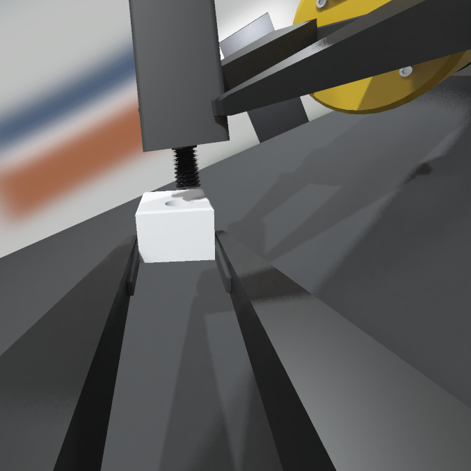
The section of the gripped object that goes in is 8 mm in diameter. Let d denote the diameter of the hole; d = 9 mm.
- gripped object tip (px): (188, 187)
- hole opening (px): (179, 202)
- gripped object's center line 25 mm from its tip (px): (179, 102)
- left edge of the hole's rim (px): (164, 203)
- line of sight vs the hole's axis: 76°
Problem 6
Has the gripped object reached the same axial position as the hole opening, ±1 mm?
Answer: no
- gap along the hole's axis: 5 mm
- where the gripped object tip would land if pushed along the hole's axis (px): (188, 201)
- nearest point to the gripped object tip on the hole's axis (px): (178, 188)
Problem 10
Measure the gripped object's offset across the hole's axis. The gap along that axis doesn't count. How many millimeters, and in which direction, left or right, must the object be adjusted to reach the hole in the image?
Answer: 3 mm, left
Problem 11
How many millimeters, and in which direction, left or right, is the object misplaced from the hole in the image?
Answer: 3 mm, right
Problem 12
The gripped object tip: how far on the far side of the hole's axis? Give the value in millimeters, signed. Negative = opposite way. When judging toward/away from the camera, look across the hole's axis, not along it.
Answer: 1
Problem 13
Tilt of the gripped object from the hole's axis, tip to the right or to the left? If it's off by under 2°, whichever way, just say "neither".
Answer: right
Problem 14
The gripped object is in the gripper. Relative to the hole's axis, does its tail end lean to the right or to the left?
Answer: left
